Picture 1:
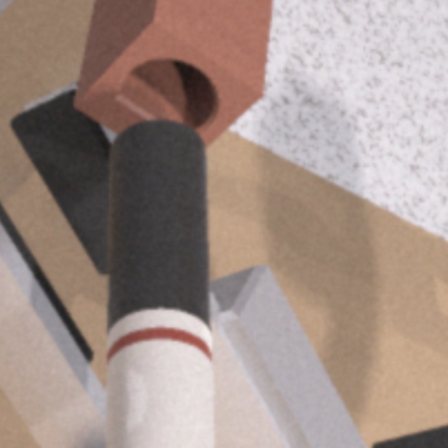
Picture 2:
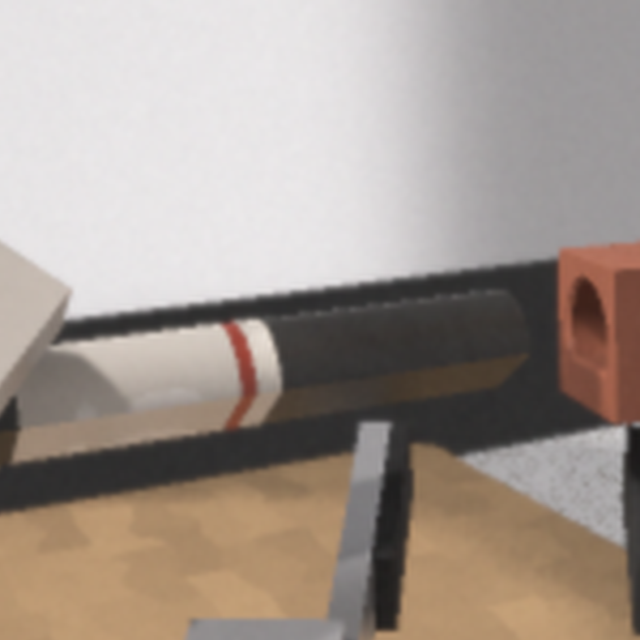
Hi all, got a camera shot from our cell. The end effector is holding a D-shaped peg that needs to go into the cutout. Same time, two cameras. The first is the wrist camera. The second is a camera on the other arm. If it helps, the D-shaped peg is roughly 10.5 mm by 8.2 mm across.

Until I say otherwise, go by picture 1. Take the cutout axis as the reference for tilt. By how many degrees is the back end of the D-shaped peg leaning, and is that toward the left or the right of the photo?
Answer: 7°, toward the right.
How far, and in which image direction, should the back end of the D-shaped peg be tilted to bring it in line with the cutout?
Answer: 7° to the left
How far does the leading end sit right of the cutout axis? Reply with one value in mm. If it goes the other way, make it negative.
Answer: -0.1
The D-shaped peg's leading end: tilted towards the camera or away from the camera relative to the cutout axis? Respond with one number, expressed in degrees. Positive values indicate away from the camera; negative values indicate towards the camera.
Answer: -4
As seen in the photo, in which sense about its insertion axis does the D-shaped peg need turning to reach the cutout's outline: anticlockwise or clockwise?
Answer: clockwise
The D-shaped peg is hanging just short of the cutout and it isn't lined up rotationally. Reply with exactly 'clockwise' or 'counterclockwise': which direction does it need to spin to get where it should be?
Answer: clockwise
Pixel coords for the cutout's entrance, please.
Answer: [167, 101]
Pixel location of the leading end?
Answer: [158, 154]
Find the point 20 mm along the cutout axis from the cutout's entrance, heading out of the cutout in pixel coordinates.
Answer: [146, 230]
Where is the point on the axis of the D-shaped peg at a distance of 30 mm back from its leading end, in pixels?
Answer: [159, 384]
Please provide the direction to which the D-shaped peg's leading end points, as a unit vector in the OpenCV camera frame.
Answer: [0.02, -0.88, 0.47]
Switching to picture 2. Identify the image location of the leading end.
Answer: [505, 342]
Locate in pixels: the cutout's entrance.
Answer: [586, 333]
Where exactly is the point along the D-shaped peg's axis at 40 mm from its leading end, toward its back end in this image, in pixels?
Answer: [93, 401]
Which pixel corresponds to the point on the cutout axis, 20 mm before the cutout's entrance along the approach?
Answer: [392, 353]
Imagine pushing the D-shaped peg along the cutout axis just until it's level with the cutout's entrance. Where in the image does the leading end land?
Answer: [586, 334]
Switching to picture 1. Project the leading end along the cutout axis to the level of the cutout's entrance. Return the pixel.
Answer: [166, 101]
